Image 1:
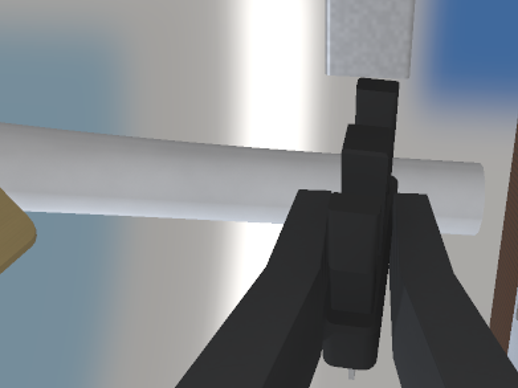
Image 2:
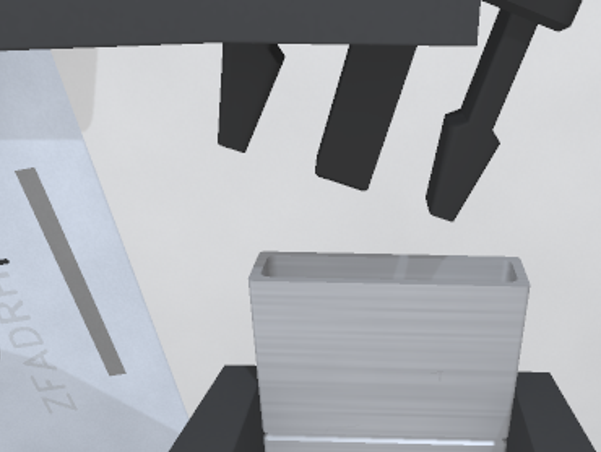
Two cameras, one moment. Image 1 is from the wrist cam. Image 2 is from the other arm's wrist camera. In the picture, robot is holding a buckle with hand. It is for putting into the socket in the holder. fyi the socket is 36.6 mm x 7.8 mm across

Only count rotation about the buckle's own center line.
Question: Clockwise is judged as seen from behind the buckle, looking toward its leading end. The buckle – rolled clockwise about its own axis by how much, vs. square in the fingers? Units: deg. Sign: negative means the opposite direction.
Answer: -6
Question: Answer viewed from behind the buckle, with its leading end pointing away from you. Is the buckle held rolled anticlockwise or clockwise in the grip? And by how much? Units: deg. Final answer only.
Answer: anticlockwise, 6 degrees
